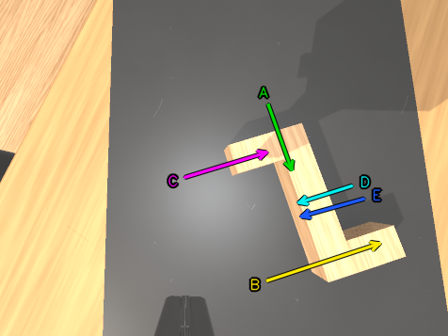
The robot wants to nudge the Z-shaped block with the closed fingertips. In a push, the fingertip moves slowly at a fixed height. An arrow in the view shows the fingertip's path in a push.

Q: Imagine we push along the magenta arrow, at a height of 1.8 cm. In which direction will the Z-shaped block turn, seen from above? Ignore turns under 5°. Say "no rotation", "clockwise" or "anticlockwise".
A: clockwise
